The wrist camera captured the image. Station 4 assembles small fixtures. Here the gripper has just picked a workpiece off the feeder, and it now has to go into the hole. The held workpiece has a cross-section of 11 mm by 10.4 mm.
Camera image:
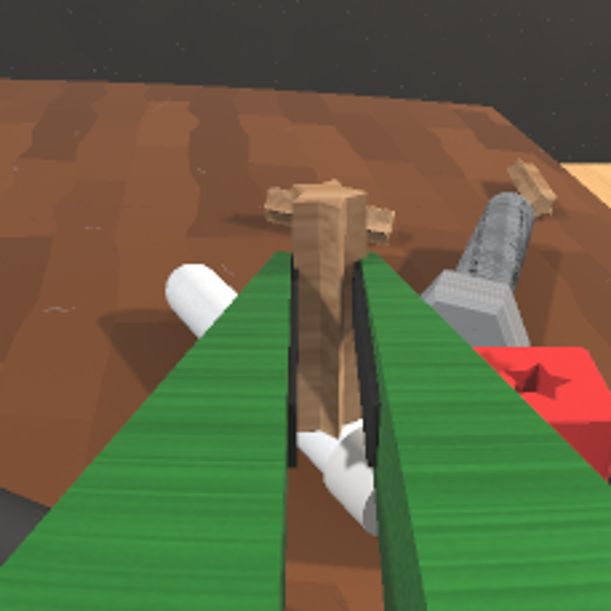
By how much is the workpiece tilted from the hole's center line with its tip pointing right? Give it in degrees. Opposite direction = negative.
+1
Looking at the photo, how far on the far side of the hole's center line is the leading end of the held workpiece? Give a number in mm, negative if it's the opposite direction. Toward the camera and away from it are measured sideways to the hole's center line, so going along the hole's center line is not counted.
-19
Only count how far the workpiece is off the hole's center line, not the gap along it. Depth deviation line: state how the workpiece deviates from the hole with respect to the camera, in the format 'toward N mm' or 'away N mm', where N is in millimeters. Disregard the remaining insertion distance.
toward 19 mm
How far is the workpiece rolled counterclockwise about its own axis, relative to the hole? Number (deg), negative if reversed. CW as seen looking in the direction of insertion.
0
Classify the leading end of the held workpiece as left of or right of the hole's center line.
left
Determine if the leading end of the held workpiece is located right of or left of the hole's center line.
left
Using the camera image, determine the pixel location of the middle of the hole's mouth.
(536, 381)
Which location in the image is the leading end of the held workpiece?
(326, 421)
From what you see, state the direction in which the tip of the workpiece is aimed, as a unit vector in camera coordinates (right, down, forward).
[0.02, 0.90, 0.44]
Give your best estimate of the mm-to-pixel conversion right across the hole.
5.6
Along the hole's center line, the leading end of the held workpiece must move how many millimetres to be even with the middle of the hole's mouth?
0 mm
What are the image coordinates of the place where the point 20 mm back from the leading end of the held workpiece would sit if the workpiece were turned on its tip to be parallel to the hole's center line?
(329, 308)
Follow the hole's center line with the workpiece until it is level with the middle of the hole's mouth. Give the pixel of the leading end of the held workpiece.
(326, 422)
